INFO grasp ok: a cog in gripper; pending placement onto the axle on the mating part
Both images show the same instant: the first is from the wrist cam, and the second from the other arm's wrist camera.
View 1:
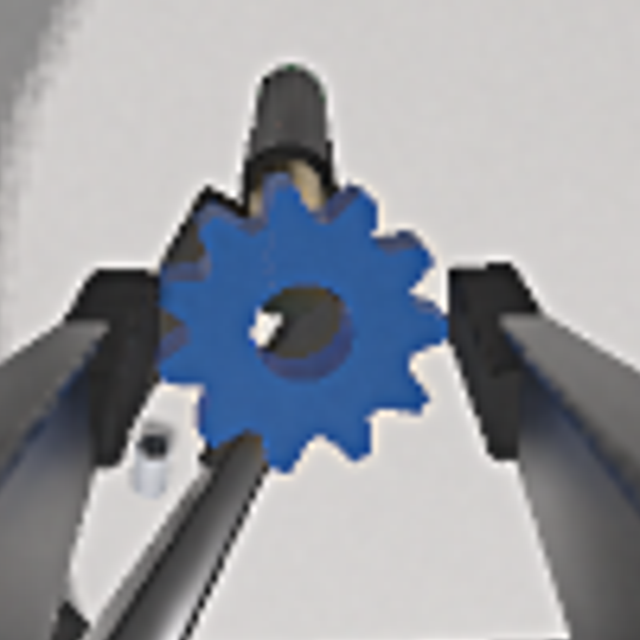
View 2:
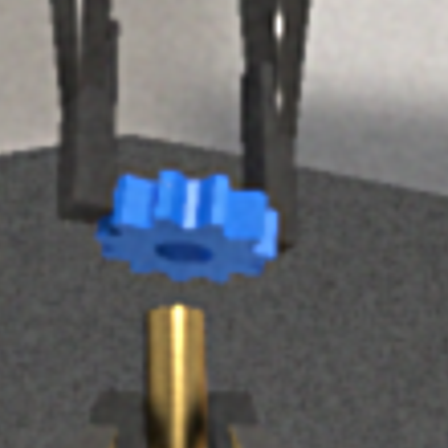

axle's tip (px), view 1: (286, 275)
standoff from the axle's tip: 9.1 mm

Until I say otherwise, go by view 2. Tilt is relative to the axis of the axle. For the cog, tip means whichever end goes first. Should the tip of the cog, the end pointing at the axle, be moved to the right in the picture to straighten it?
Yes

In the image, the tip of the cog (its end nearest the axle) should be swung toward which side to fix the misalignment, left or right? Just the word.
right
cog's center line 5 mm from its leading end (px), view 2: (187, 221)
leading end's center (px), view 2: (184, 253)
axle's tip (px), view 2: (174, 314)
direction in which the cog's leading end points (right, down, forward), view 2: [-0.10, 0.94, -0.32]
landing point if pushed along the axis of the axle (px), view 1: (294, 288)

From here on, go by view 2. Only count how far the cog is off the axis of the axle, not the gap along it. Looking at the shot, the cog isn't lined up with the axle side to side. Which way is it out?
Right

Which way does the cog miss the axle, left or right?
right
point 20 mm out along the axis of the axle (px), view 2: (174, 185)
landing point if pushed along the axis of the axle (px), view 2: (184, 313)
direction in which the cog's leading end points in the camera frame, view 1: [-0.13, -0.10, 0.99]

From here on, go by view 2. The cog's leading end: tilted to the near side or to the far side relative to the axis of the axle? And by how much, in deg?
3.5° to the near side
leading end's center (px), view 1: (294, 312)
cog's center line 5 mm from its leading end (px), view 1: (301, 327)
